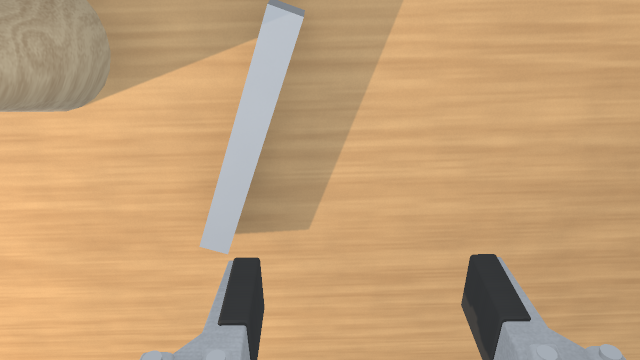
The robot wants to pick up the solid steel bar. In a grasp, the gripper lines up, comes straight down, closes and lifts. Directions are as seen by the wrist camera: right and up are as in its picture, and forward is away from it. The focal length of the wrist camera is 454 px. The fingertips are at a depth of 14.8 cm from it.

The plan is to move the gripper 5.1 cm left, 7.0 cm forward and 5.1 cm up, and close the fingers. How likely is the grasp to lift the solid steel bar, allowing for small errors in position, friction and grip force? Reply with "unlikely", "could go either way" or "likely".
unlikely

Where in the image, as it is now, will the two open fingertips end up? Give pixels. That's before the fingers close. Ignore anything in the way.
(174, 145) and (312, 143)

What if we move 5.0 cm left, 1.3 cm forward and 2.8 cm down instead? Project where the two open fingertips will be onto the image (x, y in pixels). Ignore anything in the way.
(127, 354) and (312, 351)

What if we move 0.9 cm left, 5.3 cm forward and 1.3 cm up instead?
(257, 225) and (407, 223)

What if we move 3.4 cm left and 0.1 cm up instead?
(156, 281) and (359, 278)

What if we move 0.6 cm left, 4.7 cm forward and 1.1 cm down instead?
(262, 285) and (416, 282)
